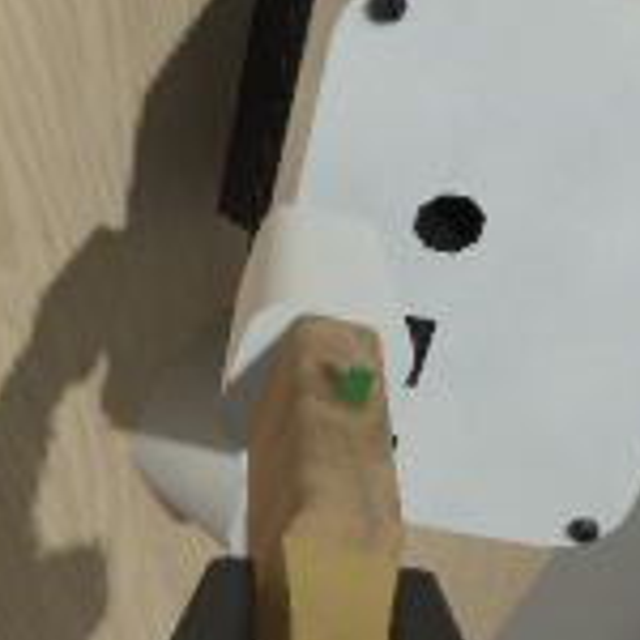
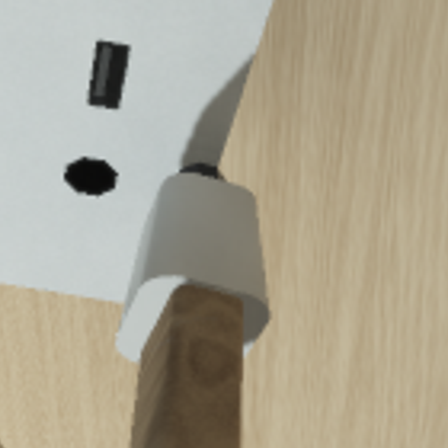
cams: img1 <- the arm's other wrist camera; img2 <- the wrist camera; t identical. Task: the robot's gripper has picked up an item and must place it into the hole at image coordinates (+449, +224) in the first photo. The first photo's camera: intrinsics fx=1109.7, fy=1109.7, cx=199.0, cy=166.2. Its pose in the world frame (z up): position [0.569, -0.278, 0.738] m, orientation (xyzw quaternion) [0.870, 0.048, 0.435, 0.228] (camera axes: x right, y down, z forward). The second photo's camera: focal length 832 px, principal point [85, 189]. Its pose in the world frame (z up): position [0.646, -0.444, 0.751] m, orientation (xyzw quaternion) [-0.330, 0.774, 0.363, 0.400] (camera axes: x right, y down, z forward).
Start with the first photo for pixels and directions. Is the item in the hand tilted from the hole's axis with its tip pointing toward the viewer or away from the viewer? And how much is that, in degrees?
Toward, 1°

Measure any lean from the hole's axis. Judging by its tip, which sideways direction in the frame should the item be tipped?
Right
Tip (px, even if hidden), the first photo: [306, 232]
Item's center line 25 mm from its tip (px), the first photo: [311, 356]
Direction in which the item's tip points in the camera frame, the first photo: [0.06, -0.51, 0.86]
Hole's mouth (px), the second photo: [90, 177]
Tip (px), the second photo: [200, 180]
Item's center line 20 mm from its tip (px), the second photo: [193, 273]
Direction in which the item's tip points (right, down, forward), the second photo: [0.15, -0.71, 0.69]
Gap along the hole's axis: 1.0 mm
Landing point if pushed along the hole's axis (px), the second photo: [200, 176]
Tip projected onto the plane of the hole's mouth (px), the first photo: [306, 228]
